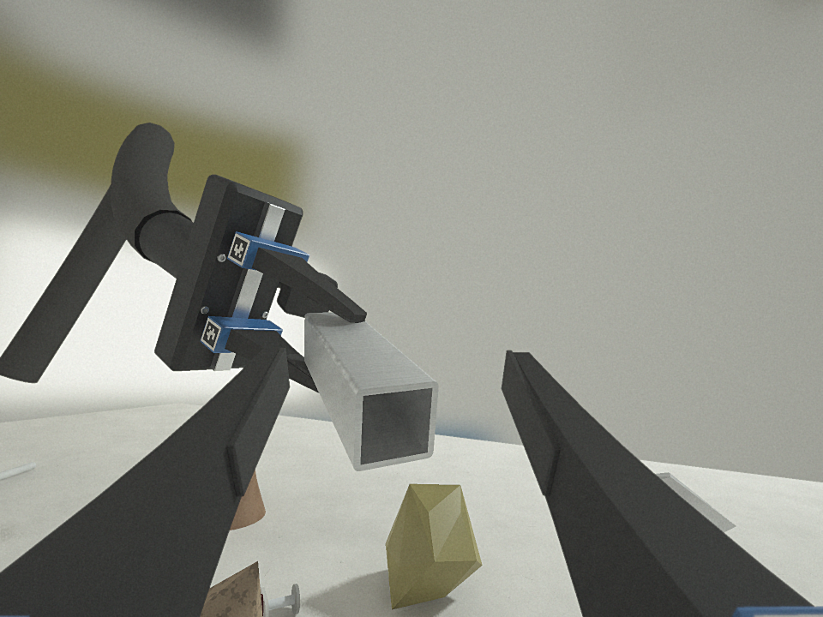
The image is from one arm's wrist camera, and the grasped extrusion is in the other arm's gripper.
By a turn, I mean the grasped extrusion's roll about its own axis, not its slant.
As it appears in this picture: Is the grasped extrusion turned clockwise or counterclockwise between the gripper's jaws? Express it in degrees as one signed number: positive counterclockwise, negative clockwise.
18

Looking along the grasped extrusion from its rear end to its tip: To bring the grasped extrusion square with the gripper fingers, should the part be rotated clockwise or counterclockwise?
Counterclockwise

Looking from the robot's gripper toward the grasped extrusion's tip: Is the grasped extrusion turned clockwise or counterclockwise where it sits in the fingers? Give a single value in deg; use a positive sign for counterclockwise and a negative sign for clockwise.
-18
